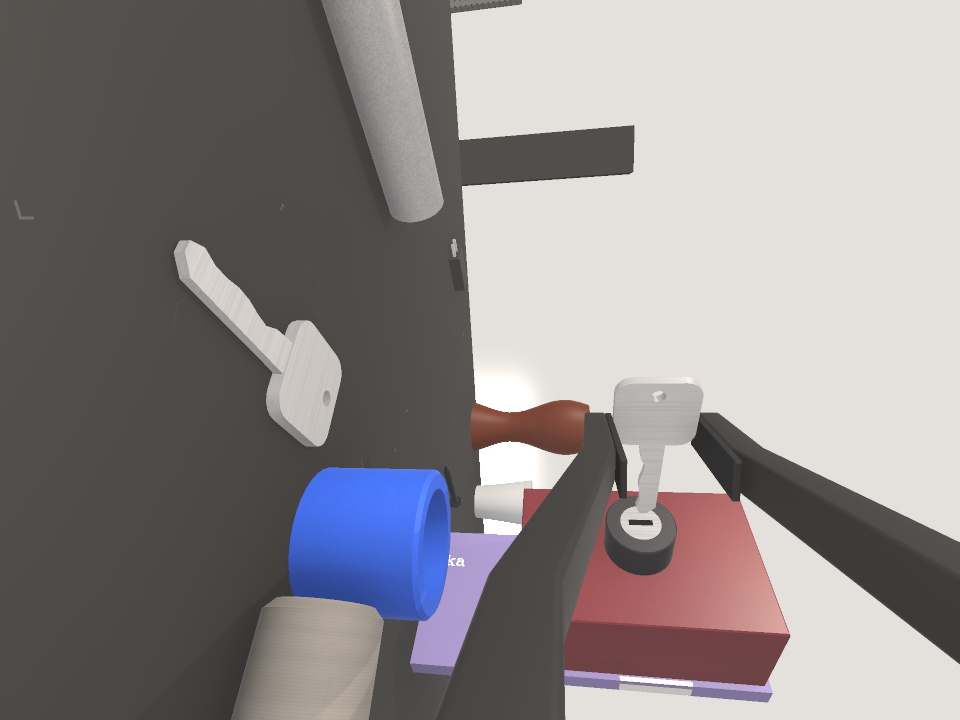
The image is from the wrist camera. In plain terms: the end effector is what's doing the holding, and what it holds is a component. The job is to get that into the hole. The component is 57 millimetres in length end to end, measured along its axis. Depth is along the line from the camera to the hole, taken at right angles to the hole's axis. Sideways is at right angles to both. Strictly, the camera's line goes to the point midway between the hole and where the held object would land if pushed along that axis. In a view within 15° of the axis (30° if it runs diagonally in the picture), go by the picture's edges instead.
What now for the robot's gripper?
It's lined up and straight, so guide it straight in.
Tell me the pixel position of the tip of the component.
(642,510)
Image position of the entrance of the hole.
(640,522)
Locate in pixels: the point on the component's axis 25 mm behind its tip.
(649,459)
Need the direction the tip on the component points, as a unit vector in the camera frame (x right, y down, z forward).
[0.10, 0.81, 0.57]
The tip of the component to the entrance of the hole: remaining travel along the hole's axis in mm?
7 mm
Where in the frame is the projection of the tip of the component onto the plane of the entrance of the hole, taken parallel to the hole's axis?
(640,522)
